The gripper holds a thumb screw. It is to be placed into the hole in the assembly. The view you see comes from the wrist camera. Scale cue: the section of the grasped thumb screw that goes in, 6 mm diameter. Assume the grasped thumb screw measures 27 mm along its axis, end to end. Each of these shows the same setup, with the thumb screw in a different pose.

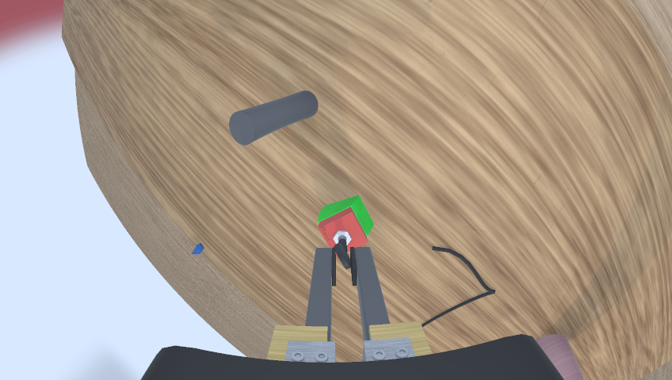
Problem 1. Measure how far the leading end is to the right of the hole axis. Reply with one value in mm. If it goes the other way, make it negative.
0.0
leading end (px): (342, 241)
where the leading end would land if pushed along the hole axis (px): (342, 238)
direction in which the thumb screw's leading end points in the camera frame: [0.01, -0.27, 0.96]

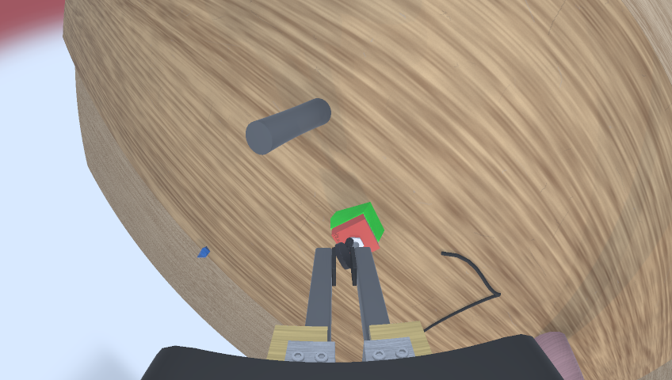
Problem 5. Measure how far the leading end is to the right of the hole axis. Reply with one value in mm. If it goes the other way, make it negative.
-3.1
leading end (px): (350, 240)
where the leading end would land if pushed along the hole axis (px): (349, 236)
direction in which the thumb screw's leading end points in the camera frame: [0.25, -0.31, 0.92]

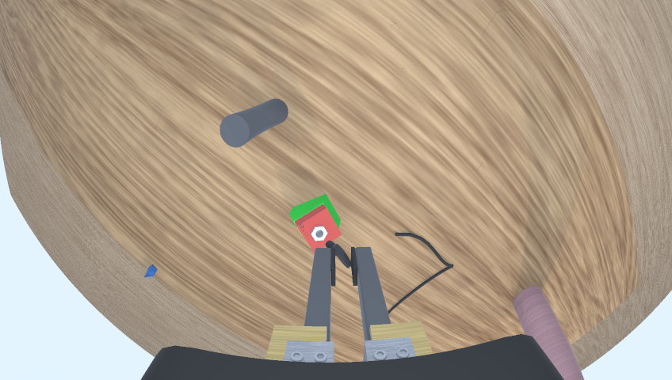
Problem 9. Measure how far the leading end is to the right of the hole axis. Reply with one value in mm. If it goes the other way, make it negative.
0.6
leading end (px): (328, 244)
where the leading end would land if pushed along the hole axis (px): (320, 232)
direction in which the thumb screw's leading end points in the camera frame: [-0.44, -0.22, 0.87]

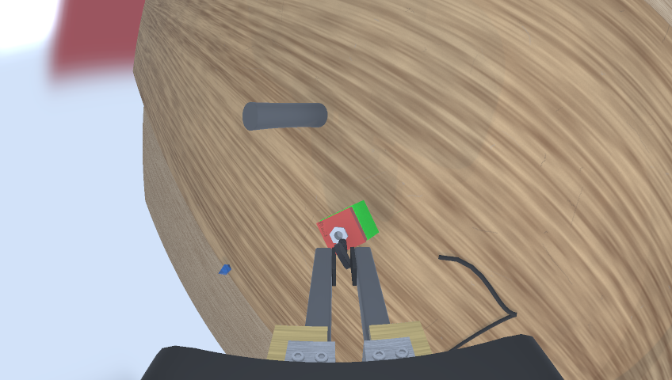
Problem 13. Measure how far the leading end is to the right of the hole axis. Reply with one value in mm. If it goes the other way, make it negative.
3.2
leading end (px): (342, 241)
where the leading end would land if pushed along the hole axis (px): (342, 241)
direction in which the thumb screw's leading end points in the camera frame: [0.01, -0.27, 0.96]

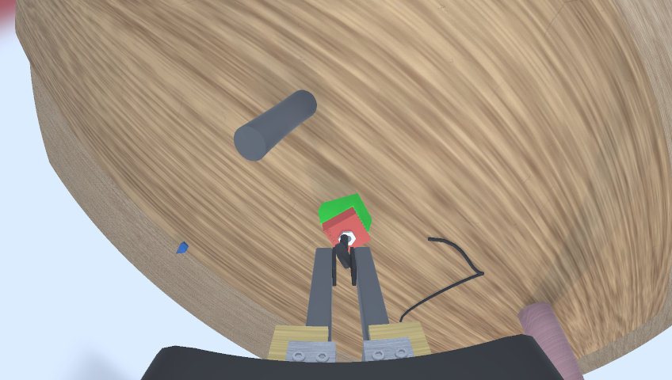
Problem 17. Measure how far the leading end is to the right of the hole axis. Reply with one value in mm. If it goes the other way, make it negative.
-1.6
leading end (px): (344, 237)
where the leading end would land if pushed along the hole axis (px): (342, 231)
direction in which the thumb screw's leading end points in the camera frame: [0.05, -0.44, 0.89]

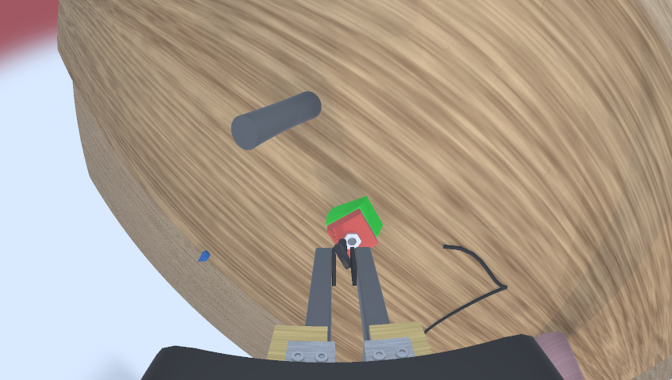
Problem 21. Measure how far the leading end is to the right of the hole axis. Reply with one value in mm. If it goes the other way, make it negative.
-6.9
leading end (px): (342, 241)
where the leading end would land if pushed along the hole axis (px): (342, 241)
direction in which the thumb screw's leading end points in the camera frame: [0.01, -0.27, 0.96]

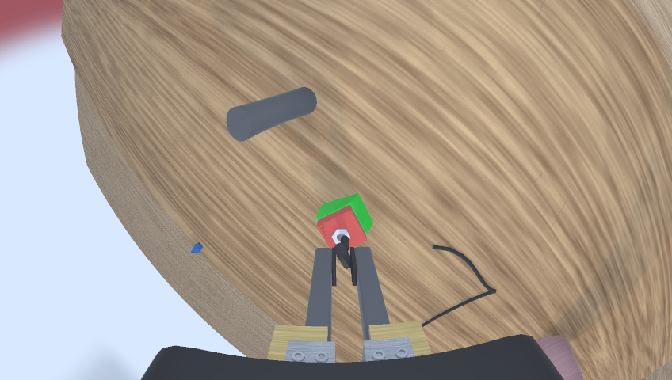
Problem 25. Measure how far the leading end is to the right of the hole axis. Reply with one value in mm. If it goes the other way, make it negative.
2.5
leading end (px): (344, 238)
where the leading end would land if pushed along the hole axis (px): (344, 236)
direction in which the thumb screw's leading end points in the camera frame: [0.07, -0.40, 0.92]

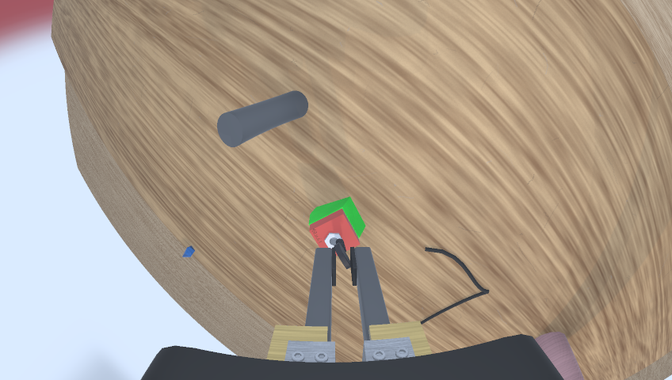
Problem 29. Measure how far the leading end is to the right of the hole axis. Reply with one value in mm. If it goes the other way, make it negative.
4.2
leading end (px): (339, 241)
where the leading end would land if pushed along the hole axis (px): (339, 240)
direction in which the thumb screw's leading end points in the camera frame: [-0.09, -0.28, 0.96]
